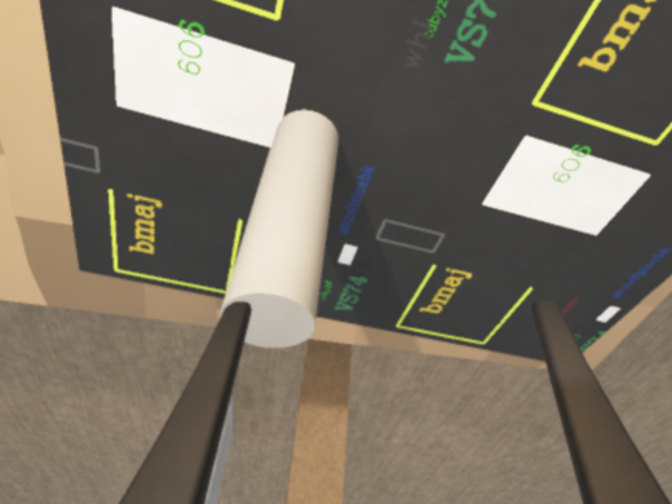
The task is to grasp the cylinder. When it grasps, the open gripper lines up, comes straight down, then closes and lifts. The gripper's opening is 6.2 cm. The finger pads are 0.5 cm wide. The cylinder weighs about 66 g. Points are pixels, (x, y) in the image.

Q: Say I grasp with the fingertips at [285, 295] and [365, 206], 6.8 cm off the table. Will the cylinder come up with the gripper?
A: No
